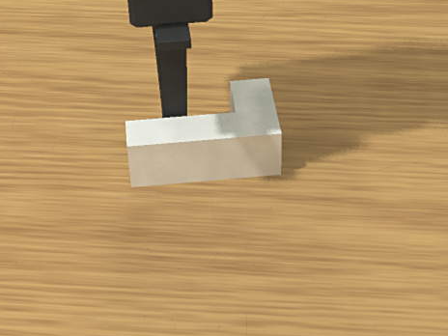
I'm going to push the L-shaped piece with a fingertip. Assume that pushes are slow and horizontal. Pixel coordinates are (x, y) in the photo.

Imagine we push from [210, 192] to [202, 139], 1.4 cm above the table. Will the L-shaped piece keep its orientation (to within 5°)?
No
